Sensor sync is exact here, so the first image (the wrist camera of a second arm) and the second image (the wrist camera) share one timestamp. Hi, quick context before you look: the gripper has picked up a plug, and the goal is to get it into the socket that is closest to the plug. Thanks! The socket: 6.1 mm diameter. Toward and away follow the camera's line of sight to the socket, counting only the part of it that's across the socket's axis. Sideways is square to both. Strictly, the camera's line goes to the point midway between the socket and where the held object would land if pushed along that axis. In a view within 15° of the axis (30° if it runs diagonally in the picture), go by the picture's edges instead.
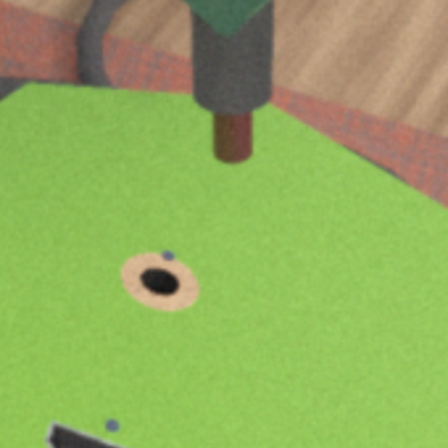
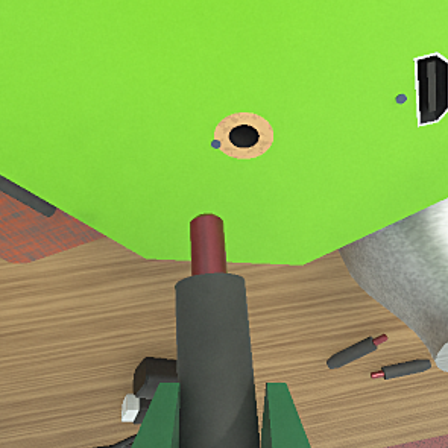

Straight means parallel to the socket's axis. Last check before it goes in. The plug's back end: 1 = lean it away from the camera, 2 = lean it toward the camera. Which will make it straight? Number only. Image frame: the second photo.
2
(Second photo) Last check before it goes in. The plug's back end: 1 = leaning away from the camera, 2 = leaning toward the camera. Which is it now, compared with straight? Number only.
1
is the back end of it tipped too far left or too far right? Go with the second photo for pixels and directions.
right
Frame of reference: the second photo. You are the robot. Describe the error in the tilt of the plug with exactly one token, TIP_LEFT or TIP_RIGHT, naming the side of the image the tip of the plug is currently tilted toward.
TIP_LEFT
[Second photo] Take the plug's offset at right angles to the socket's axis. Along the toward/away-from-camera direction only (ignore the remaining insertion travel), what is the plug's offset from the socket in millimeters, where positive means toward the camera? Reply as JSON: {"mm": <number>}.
{"mm": 1}
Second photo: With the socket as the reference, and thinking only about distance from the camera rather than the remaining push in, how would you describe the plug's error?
Closer to the camera than the target
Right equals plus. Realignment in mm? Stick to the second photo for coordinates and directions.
6 mm
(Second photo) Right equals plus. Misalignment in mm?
-6 mm
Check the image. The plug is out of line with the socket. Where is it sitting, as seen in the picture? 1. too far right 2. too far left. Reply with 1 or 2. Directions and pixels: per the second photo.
2
